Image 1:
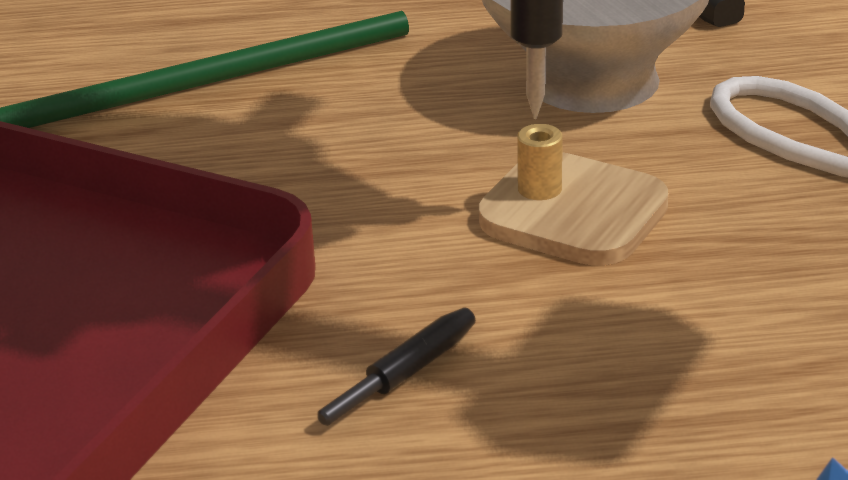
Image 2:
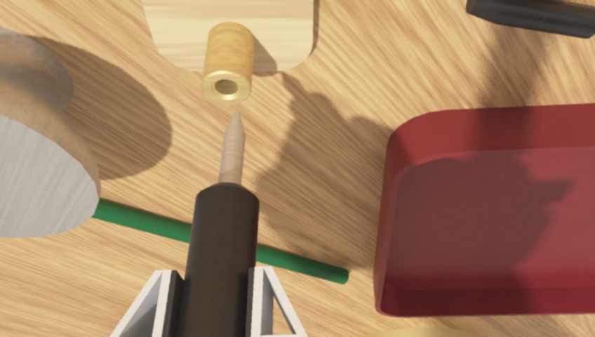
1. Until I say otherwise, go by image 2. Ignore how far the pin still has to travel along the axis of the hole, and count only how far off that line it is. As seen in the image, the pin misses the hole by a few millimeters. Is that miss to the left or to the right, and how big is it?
To the right, 2.9 mm
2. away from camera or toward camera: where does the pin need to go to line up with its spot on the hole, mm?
away from camera, 0.7 mm
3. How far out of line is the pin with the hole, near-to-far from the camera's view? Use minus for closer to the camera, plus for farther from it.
-0.7 mm
